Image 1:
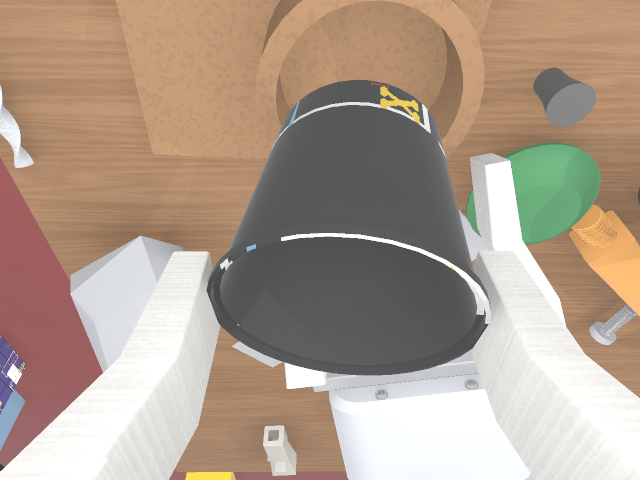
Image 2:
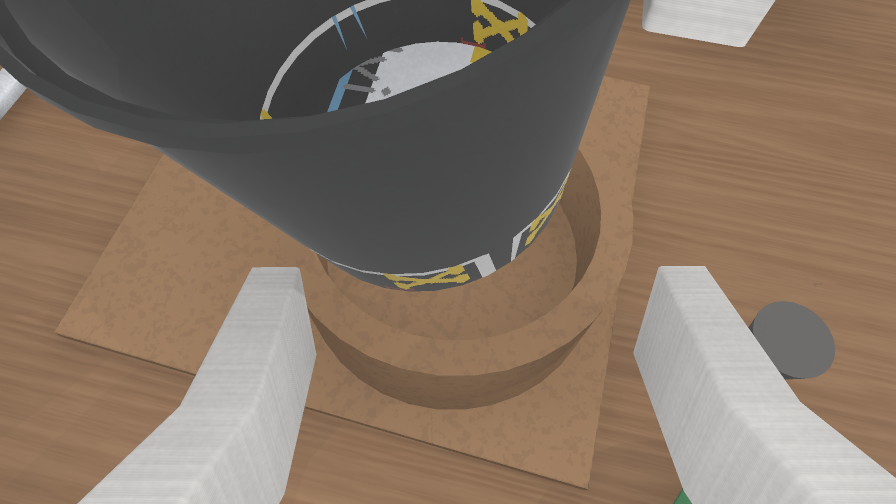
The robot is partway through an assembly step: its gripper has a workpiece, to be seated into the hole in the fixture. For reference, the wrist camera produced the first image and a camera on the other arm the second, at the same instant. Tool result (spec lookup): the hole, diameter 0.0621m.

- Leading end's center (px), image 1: [358, 152]
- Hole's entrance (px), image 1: [368, 102]
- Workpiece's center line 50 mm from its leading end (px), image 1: [346, 290]
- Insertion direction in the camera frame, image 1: [-0.01, -0.69, 0.73]
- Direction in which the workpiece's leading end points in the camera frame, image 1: [0.11, -0.78, 0.62]
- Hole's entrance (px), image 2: [455, 199]
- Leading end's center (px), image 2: [425, 156]
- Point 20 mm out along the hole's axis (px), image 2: [458, 142]
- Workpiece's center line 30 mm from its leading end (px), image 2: [385, 38]
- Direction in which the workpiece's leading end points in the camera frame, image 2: [0.13, 0.34, 0.93]
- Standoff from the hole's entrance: 21.9 mm
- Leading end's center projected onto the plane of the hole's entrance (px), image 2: [427, 218]
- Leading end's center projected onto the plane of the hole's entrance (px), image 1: [353, 118]
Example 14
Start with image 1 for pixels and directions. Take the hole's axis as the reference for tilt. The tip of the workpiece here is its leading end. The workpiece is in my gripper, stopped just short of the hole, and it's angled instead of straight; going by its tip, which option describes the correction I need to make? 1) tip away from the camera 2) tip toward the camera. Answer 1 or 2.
1
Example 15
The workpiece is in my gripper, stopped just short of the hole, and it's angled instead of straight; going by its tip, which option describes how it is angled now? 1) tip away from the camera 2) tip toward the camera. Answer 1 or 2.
2
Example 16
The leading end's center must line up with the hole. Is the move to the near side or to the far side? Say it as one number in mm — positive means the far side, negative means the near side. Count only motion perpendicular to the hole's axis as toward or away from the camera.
-4.5
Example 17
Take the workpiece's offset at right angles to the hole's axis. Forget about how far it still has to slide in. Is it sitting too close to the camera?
No
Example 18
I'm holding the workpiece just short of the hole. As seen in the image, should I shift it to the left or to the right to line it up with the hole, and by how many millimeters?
To the right, 5.9 mm
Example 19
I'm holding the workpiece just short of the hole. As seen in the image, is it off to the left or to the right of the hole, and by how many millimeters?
To the left, 5.9 mm
